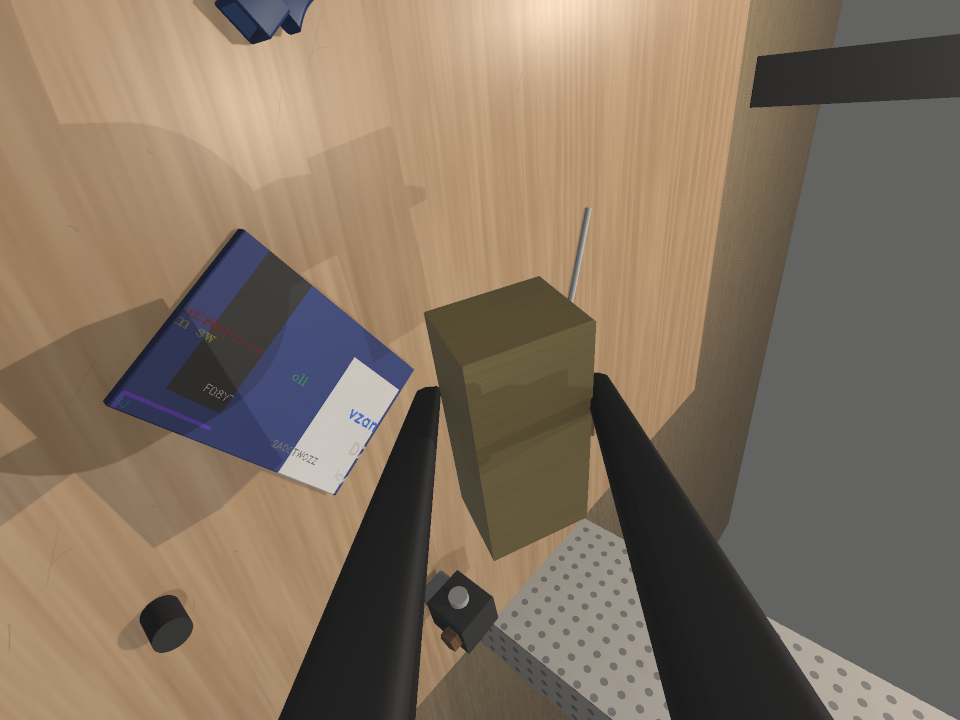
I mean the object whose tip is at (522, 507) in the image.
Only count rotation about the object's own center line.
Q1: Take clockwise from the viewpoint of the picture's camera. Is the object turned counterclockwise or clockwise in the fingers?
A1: Counterclockwise
